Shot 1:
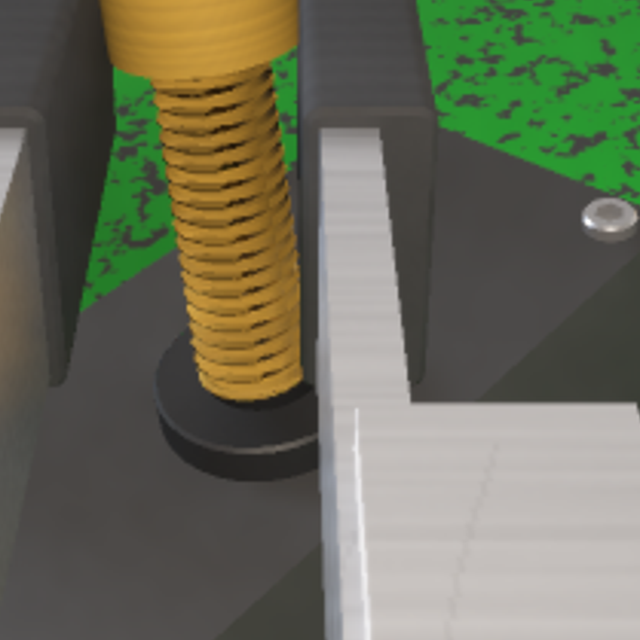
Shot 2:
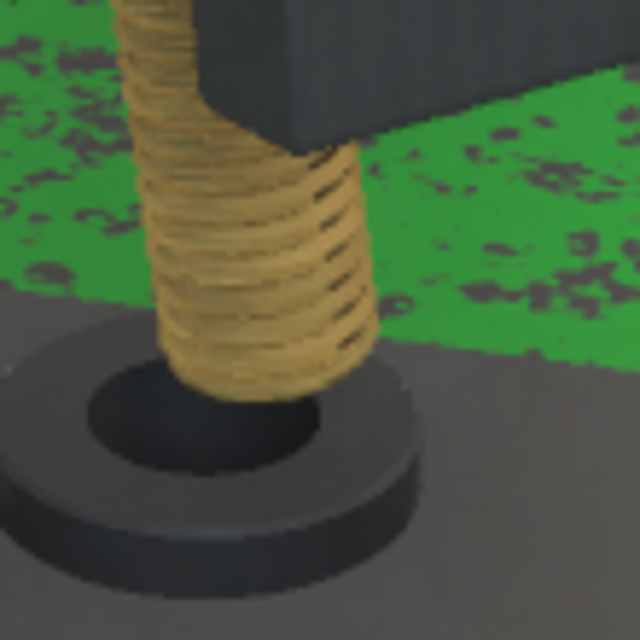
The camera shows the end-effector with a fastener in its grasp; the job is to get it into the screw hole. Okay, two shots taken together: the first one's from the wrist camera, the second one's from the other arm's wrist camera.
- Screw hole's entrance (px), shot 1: (264, 367)
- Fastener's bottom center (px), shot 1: (254, 368)
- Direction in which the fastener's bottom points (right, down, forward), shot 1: [0.12, 0.94, 0.32]
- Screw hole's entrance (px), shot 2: (203, 413)
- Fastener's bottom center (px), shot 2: (271, 344)
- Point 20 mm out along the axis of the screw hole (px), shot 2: (206, 82)
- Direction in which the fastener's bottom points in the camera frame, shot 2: [0.10, 0.84, 0.54]
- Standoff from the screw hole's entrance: 3.4 mm
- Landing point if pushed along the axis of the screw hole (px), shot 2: (270, 398)
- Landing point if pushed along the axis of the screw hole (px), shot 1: (259, 394)
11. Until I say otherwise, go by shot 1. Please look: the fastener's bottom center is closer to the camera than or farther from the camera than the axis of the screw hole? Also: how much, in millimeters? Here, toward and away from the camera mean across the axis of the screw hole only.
Closer, 3.9 mm
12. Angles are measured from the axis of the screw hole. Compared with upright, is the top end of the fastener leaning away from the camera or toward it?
away
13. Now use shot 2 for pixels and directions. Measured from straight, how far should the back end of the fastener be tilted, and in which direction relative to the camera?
4°, away from the camera
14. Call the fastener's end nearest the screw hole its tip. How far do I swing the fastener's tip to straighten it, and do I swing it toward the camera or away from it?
4°, toward the camera
